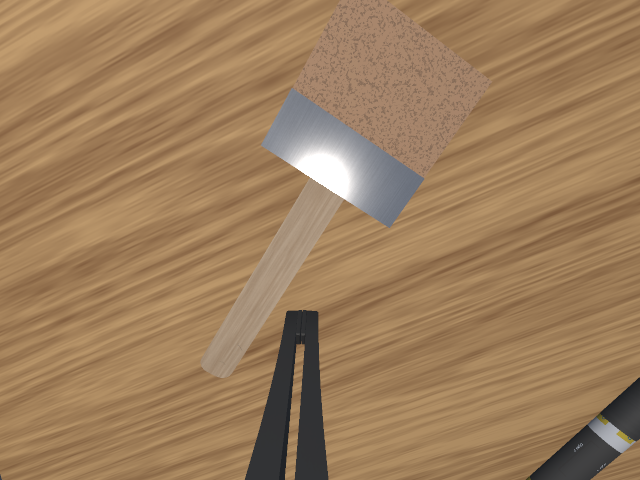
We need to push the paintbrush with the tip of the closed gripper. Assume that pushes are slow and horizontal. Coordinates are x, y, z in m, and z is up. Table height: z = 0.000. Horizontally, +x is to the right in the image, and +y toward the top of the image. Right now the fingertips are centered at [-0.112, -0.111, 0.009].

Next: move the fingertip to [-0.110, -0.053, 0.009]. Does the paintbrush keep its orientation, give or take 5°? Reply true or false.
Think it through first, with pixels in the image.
The push goes from [302, 314] to [304, 202].
In the image, it goes mostly up.
The center of mass is at [331, 181].
The push's line passes left of the center of mass.
Pushing up, left of the center of mass, turns it clockwise.
Answer: false
